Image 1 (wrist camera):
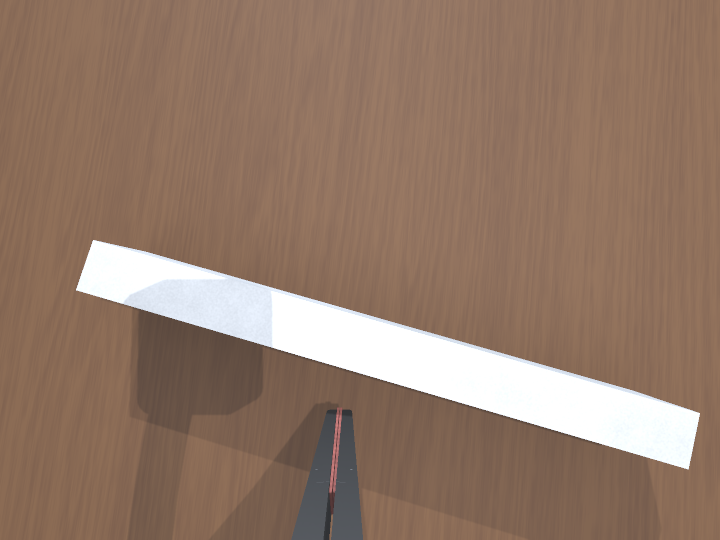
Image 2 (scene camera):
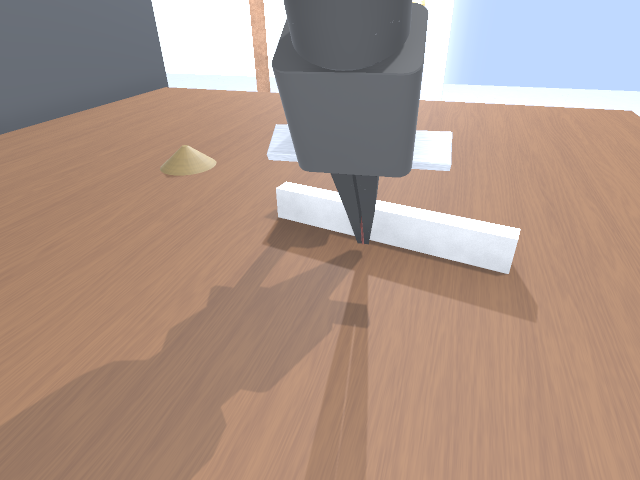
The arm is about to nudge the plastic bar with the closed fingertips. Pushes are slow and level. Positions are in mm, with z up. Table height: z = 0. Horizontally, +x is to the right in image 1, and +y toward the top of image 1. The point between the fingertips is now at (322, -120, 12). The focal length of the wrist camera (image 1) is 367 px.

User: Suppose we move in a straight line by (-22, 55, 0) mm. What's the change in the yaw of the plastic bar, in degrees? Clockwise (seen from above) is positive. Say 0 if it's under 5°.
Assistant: 16
